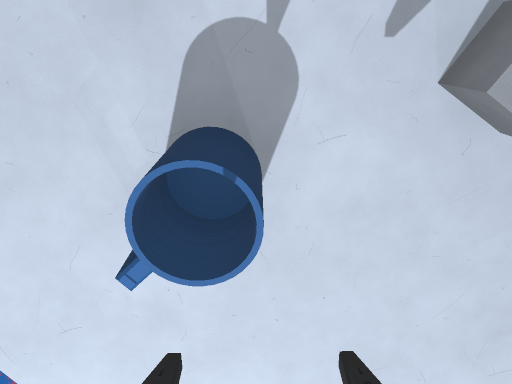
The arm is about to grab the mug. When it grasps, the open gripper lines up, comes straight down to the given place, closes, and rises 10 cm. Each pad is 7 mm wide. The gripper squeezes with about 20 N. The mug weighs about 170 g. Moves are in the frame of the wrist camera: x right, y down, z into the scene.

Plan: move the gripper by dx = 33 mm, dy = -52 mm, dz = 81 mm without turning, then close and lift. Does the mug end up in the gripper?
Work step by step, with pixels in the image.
Open fingertips: (266, 207) and (366, 206)
Their height above the table: 51 mm
Way in: a finger hits the mug at (262, 236).
Answer: No.

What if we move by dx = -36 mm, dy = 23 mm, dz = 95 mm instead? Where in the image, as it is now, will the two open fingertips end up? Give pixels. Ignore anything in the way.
(151, 330) and (245, 329)
